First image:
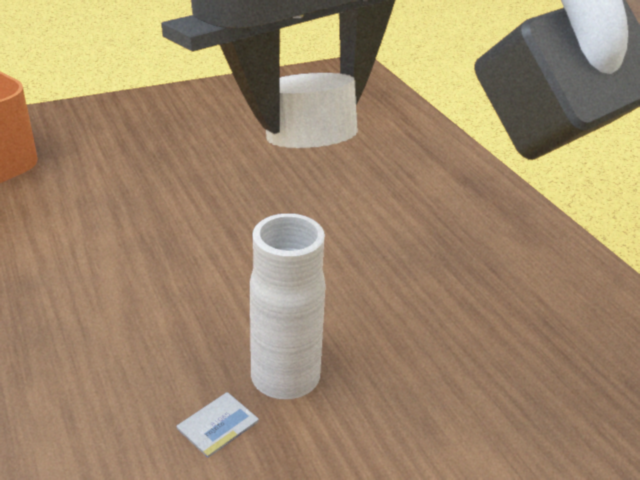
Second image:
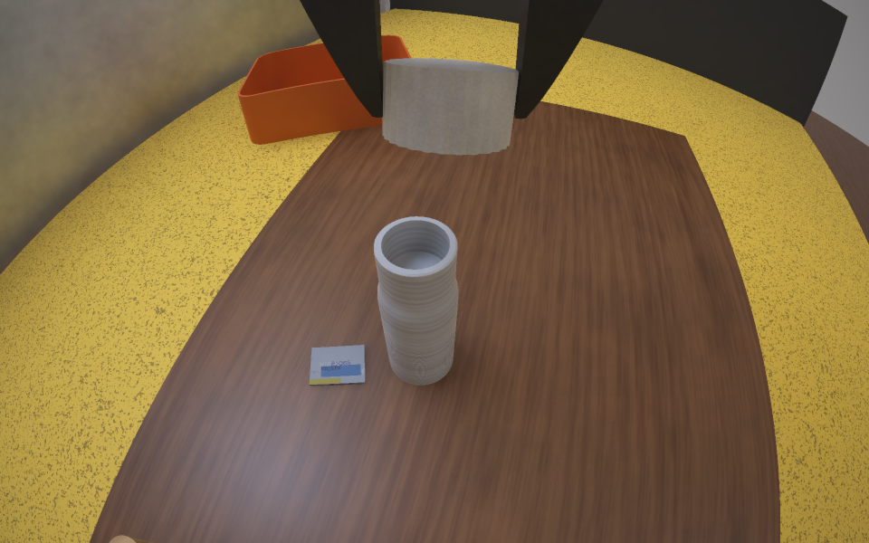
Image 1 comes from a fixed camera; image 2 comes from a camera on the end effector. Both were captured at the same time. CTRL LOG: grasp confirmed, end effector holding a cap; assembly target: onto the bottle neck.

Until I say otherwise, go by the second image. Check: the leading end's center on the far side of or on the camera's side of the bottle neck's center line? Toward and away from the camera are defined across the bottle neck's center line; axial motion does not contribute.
Camera's side

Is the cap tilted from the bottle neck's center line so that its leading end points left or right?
Left

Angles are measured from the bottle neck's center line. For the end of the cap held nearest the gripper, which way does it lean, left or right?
right

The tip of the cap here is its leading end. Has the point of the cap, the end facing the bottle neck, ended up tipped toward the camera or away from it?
Toward the camera

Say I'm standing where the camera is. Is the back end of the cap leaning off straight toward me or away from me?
Away
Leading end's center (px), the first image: (312, 134)
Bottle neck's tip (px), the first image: (288, 233)
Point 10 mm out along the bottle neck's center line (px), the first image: (289, 215)
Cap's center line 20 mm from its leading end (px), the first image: (308, 88)
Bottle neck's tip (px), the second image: (415, 243)
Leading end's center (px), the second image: (446, 135)
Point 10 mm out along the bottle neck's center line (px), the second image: (414, 224)
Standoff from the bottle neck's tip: 48.0 mm
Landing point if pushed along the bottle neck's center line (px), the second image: (443, 244)
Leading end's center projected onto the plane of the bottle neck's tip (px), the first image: (308, 225)

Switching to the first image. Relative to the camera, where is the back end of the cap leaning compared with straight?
Away from the camera
